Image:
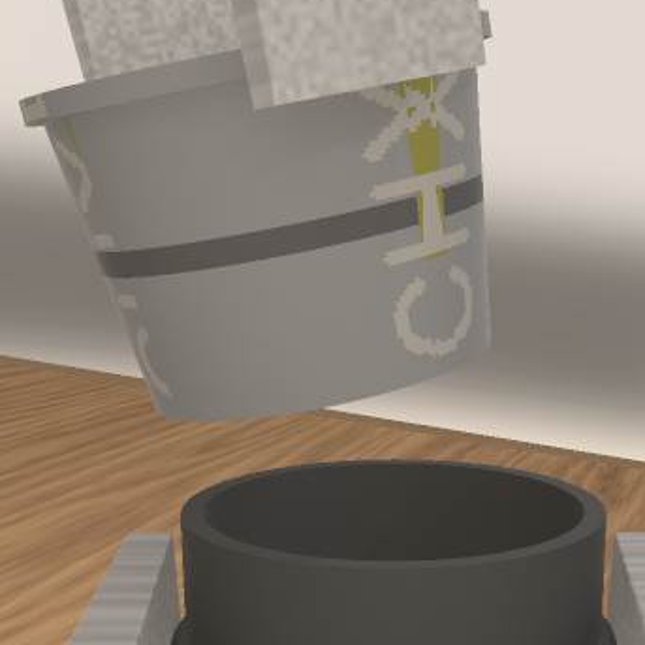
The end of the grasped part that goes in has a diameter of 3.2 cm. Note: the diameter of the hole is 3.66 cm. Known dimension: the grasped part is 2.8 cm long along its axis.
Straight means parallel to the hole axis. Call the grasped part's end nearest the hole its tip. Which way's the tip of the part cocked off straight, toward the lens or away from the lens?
Away
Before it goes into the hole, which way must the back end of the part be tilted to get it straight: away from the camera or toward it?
The back end must be tilted 3° away from the camera.
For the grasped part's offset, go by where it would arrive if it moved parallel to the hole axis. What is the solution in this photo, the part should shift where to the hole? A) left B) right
B
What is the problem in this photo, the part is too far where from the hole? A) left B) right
A
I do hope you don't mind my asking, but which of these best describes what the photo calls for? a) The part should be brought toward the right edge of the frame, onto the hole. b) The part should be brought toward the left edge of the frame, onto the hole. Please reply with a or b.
a
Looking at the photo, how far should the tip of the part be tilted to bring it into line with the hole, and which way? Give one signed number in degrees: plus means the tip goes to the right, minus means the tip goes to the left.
-11°
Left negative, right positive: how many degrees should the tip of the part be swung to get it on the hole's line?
-11°
